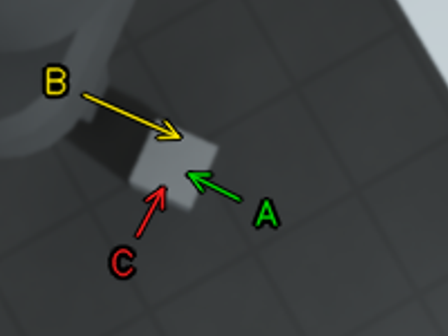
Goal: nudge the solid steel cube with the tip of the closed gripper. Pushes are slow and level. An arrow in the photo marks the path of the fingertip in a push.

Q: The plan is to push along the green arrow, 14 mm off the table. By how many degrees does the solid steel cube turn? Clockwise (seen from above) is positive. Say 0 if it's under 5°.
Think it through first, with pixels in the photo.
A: The push goes from (239, 199) to (190, 174).
In the photo, it goes mostly left.
The center of mass is at (173, 167).
The push's line passes through the center of mass.
Pushing left, through the center of mass, slides it with almost no turn.
Answer: 0
